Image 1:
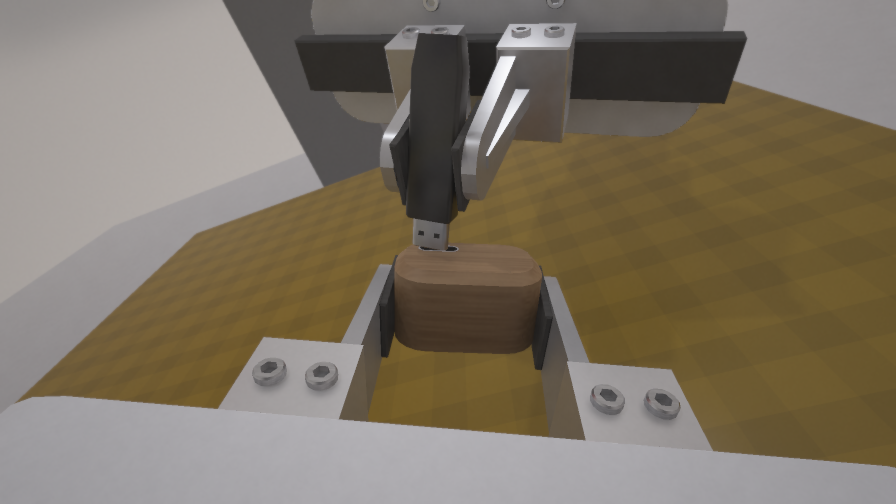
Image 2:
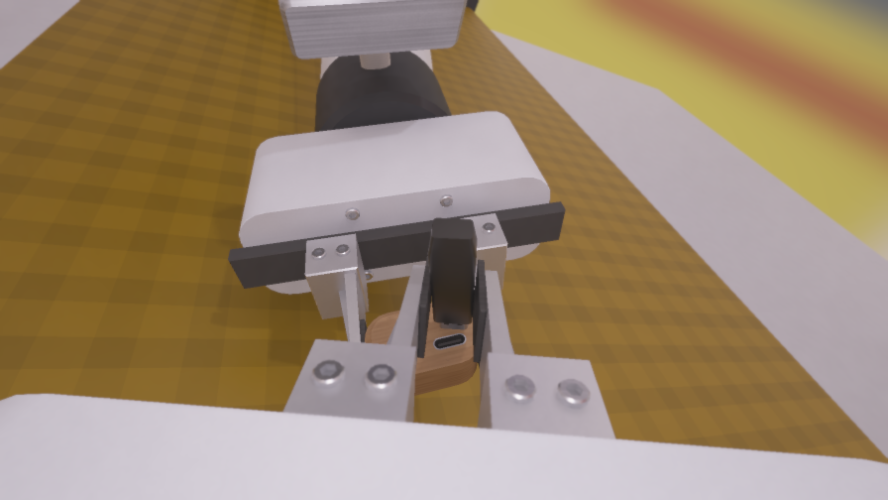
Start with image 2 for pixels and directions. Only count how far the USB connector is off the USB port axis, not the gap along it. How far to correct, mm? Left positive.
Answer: 0.8 mm

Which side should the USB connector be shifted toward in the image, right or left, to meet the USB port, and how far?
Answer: Left, 0.8 mm

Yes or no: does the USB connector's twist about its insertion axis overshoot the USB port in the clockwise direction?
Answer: Yes

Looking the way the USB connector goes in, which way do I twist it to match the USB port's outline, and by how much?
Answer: Counterclockwise, 19°

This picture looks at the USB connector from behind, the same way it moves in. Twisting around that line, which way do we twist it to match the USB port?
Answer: Counterclockwise.

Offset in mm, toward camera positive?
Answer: -4.0 mm

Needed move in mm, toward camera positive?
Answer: 4.0 mm
